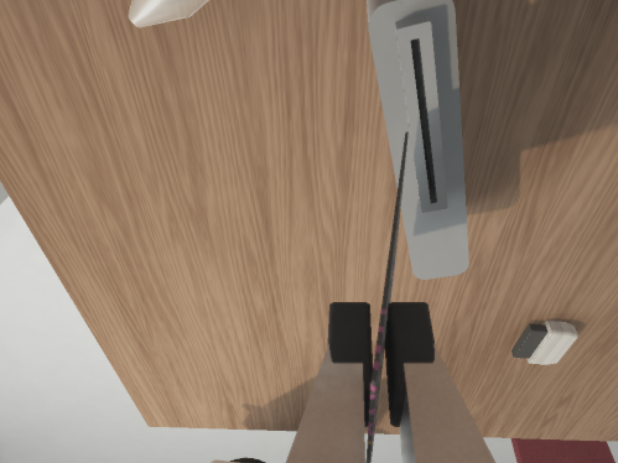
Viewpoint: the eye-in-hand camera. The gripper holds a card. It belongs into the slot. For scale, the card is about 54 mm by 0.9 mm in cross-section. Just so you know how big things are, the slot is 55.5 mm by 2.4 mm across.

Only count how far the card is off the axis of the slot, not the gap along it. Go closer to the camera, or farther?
Closer.
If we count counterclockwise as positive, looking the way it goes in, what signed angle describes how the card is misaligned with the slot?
-13°
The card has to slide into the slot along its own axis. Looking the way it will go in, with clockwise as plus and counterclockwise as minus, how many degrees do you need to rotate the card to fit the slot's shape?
-13°
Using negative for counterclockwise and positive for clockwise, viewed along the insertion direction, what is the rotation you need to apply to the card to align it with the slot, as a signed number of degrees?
-13°
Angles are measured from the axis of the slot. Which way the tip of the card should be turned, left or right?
It should be turned to the left.
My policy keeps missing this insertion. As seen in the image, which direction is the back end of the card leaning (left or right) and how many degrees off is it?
Left, 8 degrees
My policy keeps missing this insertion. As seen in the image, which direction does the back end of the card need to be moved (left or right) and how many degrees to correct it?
Right, 8 degrees
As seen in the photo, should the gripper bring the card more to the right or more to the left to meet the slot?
It should bring it more to the right.
